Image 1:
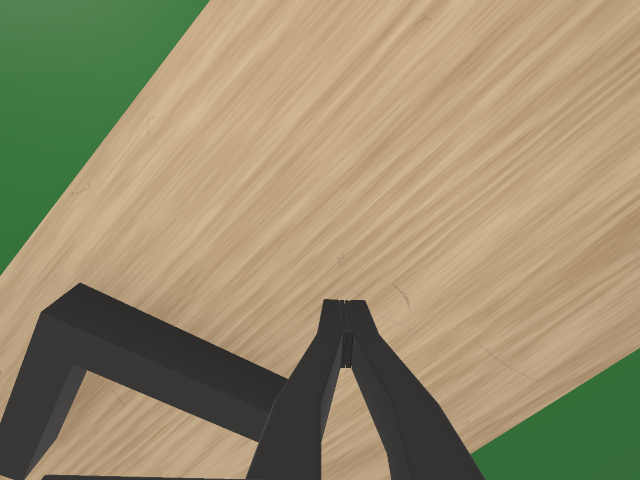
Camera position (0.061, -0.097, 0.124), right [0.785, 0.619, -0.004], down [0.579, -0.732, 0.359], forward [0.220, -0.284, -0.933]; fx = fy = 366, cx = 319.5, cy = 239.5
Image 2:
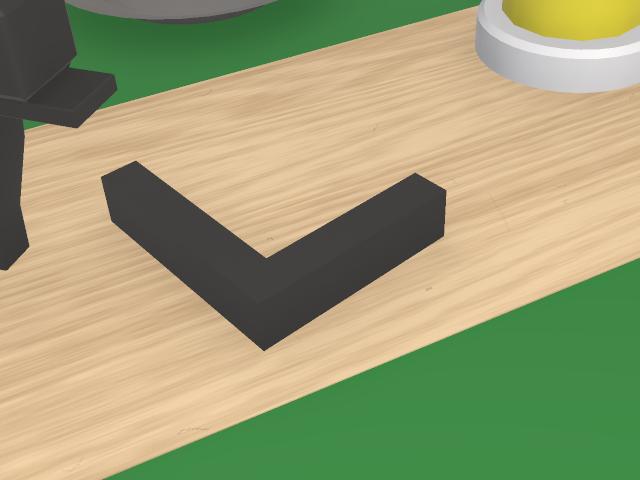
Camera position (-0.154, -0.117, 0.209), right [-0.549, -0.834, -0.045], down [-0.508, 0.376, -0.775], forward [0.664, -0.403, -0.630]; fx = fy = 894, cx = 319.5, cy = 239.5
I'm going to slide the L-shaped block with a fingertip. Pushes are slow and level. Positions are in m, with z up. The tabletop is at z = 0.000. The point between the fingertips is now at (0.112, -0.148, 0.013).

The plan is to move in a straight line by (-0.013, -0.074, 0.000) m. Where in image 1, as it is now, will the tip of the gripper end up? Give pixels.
(201, 422)

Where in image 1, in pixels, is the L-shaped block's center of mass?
(120, 380)

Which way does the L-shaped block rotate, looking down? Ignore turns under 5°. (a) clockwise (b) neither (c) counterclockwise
a

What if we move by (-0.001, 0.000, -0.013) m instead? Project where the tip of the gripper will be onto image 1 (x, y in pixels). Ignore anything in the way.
(338, 296)

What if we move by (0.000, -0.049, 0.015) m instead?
(257, 434)

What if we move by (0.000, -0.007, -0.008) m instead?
(330, 318)
